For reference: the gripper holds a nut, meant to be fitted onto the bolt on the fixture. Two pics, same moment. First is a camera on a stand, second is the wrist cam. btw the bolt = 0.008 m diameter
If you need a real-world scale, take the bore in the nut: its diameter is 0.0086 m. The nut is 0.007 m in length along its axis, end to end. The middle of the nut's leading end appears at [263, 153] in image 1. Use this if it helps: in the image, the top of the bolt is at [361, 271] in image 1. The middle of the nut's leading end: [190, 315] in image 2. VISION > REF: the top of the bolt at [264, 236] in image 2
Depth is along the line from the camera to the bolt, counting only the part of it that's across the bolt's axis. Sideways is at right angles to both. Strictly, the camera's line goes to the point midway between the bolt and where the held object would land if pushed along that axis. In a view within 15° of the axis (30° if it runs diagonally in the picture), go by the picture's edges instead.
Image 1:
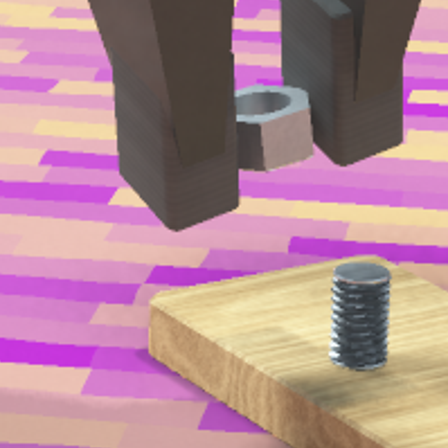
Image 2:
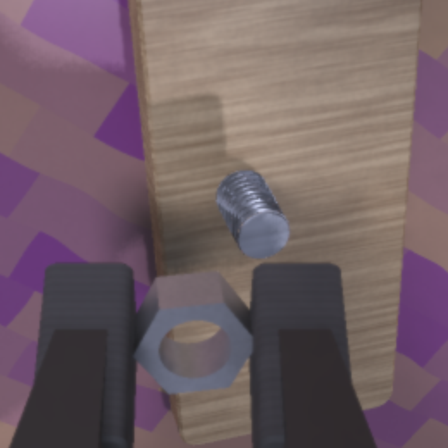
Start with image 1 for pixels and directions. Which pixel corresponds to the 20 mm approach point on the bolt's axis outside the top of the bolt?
[367, 124]
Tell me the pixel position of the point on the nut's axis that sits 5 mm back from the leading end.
[259, 116]
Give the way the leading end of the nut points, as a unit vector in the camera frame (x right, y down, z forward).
[0.10, 0.96, 0.25]
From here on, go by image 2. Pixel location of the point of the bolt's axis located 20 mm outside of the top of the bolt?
[308, 320]
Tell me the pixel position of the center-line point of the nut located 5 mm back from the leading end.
[194, 340]
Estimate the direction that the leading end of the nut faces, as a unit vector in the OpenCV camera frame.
[-0.08, -0.62, 0.78]
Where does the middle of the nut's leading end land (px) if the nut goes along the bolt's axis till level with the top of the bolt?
[161, 240]
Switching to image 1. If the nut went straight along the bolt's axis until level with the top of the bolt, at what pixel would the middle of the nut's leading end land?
[259, 282]
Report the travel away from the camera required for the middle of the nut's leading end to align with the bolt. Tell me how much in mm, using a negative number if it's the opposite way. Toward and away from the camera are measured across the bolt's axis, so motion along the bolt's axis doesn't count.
5.9
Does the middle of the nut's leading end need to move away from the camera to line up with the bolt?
yes
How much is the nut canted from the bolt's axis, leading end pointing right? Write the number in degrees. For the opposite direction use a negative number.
7.3
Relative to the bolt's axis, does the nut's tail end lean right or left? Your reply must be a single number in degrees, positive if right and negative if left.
-7.3
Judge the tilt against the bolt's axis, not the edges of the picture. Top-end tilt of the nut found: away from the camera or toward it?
The top end is tilted 4.0° toward the camera.
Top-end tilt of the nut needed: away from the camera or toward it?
The top end needs tilting 4.0° away from the camera.
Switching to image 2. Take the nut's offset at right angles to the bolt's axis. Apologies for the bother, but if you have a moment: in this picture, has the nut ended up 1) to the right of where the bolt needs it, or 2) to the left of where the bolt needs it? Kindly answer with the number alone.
2
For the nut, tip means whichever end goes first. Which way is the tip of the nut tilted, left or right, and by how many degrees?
Right, 7.7 degrees
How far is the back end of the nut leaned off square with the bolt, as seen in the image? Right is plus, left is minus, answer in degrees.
-7.7°
